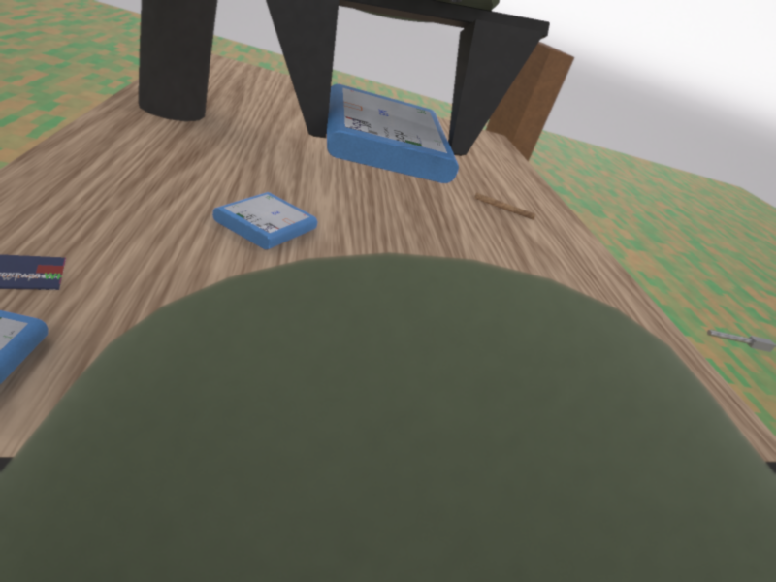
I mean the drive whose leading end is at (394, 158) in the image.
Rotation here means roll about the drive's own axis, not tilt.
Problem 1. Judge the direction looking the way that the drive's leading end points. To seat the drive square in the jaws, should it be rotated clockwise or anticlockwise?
Clockwise

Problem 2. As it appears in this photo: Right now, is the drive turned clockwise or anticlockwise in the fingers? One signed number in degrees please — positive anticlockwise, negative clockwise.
-6.7

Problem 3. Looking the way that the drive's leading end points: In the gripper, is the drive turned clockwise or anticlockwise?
Anticlockwise

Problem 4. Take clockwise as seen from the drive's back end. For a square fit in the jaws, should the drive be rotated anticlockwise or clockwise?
Clockwise
